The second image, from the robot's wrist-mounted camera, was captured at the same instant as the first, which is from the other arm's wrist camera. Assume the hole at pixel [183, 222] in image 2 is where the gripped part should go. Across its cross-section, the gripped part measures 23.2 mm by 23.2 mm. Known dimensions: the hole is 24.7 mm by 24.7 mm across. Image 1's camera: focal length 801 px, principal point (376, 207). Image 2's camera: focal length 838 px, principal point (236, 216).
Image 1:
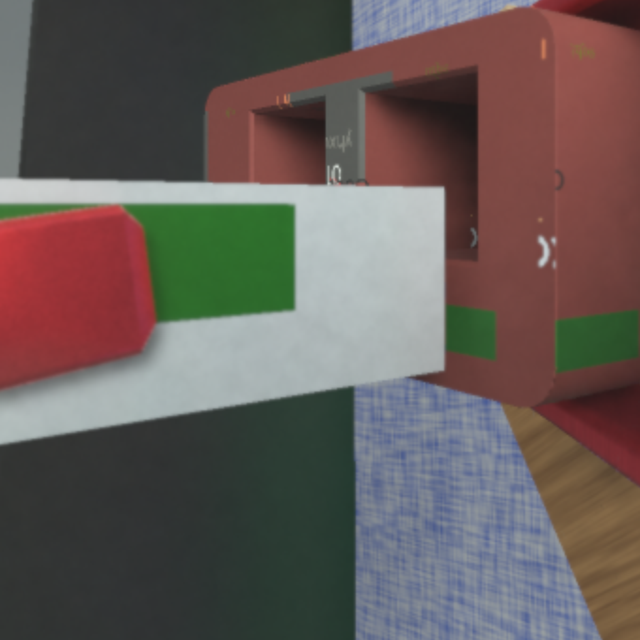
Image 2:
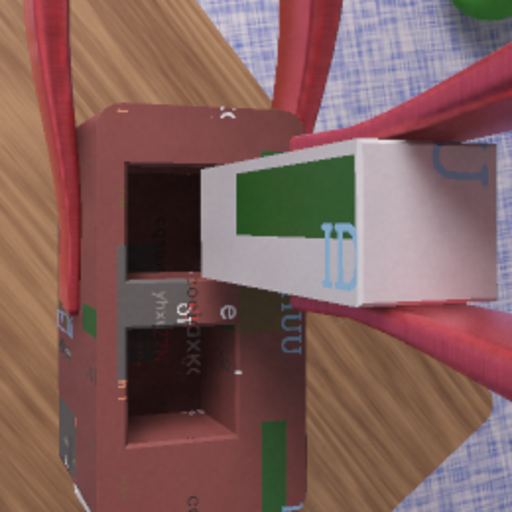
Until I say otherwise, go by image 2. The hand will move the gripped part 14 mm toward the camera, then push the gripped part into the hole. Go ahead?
Yes. It's already straight, so go ahead.

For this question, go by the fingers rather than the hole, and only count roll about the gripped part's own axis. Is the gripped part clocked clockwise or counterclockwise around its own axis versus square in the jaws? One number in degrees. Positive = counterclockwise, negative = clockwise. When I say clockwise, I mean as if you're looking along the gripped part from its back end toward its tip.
0
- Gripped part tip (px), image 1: (391, 272)
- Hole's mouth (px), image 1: (412, 169)
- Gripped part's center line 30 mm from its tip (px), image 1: (189, 285)
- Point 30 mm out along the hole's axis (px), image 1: (219, 162)
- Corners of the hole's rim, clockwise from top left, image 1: (361, 92), (474, 71), (474, 261), (361, 253)
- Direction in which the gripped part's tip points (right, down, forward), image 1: [0.80, 0.00, 0.61]
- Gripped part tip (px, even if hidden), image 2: (250, 223)
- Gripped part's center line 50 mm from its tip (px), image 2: (359, 222)
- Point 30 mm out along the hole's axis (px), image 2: (229, 222)
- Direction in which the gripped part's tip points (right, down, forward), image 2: [-0.34, 0.01, 0.94]
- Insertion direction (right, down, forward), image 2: [-0.34, 0.01, 0.94]
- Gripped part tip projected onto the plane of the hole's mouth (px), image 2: (244, 223)
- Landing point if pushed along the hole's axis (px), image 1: (412, 271)
